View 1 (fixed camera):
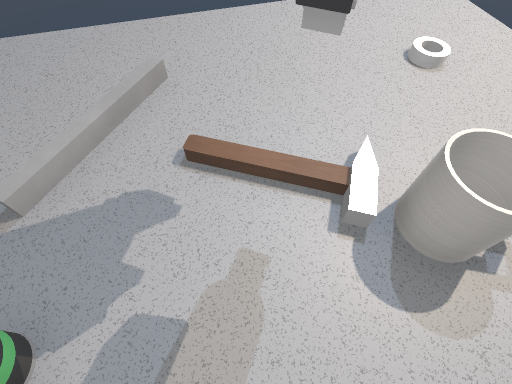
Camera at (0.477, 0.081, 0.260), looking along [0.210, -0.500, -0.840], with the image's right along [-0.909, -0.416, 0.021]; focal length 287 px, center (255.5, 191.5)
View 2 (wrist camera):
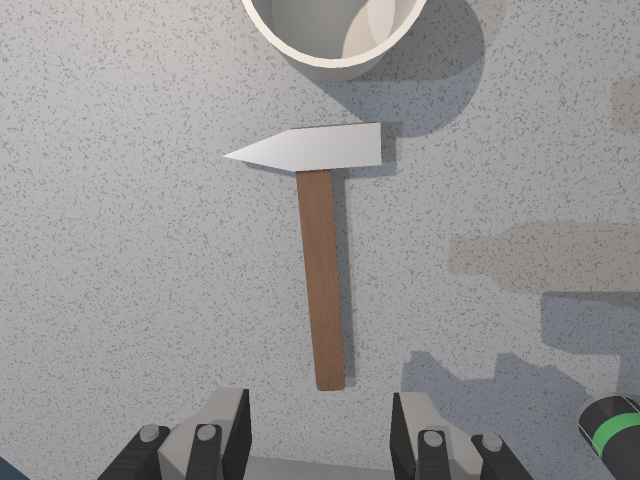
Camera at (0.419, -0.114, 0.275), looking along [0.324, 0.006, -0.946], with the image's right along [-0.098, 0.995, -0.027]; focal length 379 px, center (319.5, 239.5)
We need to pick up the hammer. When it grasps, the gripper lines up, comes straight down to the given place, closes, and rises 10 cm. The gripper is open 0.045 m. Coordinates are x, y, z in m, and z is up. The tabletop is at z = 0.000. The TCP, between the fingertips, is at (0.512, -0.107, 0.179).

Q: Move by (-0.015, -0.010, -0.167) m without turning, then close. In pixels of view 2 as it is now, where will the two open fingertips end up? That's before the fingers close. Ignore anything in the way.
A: (284, 223) and (346, 223)

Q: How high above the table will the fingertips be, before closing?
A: 0.012 m

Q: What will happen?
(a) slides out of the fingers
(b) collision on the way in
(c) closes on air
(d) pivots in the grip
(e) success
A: e
